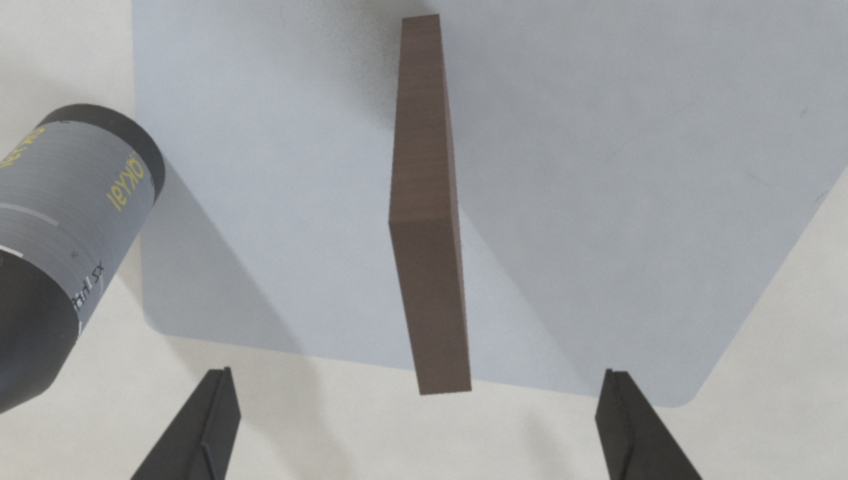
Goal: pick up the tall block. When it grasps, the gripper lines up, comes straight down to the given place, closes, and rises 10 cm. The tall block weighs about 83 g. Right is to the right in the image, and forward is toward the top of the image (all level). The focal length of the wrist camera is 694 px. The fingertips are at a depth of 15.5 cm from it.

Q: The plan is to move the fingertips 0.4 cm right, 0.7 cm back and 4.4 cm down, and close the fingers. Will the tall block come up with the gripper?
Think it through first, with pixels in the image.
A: Open fingertips: (288, 286) and (578, 288)
Their height above the table: 9.9 cm
Way in: clear.
The fingers overlap it by 2.9 cm from their tips.
Width at the pads: 1.4 cm
Once gripped, the pads press on it head-on.
Weight: about 83 g
Center of mass: (431, 172), 1.7 cm horizontally from the middle of where it's gripped
The pads can hold that.
Answer: Yes
